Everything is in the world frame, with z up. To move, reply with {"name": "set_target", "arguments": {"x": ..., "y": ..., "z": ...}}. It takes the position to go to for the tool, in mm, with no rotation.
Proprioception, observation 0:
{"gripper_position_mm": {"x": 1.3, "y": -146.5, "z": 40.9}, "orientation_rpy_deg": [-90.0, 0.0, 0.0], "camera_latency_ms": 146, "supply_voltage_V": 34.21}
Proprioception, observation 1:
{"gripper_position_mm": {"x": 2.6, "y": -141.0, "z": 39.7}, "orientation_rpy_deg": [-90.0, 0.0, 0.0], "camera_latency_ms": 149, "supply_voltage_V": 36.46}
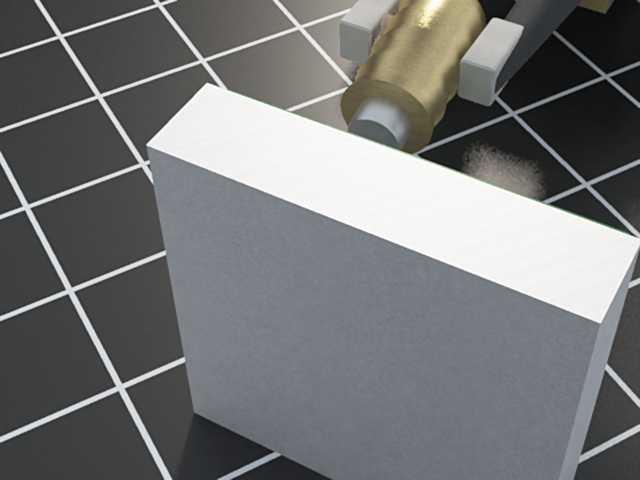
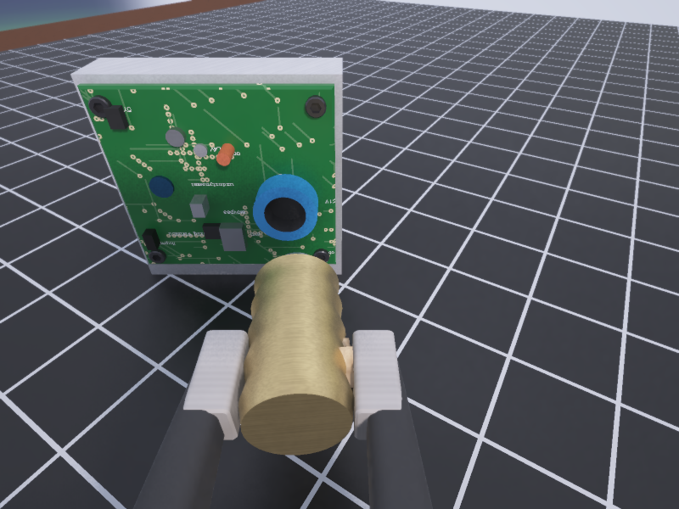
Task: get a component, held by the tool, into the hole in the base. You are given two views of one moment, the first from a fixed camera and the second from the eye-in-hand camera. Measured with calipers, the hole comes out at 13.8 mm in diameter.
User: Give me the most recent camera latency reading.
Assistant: 149 ms
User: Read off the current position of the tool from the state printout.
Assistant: {"x": 2.6, "y": -141.0, "z": 39.7}
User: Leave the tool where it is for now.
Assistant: {"name": "set_target", "arguments": {"x": 2.6, "y": -141.0, "z": 39.7}}
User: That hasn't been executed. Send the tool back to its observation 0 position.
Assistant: {"name": "set_target", "arguments": {"x": 1.3, "y": -146.5, "z": 40.9}}
